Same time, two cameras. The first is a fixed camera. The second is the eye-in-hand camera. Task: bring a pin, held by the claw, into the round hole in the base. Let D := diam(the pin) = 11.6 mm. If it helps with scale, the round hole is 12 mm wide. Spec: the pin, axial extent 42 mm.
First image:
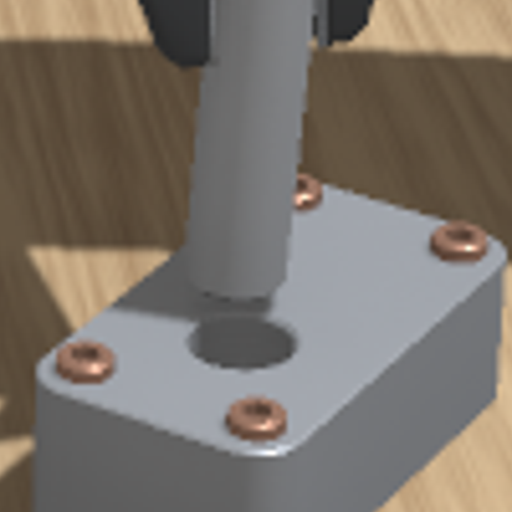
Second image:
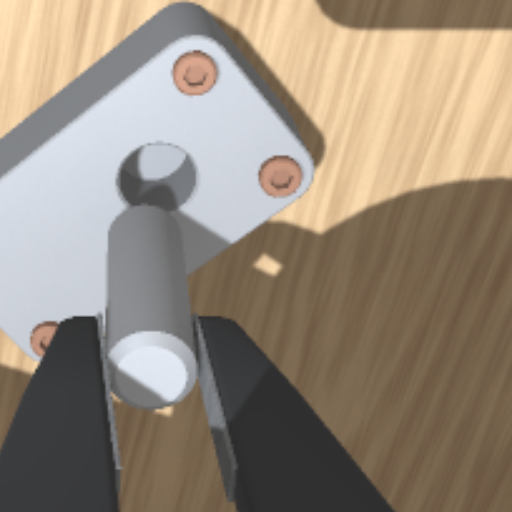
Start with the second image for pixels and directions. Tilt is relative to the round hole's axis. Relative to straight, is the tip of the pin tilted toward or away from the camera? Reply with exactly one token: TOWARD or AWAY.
AWAY
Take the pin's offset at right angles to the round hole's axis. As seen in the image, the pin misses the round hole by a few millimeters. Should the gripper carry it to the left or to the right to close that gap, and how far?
To the right, 3 mm
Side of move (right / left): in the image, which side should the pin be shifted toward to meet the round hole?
Right
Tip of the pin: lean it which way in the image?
Left
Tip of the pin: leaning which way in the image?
Right
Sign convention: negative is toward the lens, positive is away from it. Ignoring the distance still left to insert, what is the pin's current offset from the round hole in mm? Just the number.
8
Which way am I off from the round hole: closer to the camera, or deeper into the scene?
Deeper into the scene.
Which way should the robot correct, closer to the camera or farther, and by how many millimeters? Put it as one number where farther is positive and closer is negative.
-8 mm
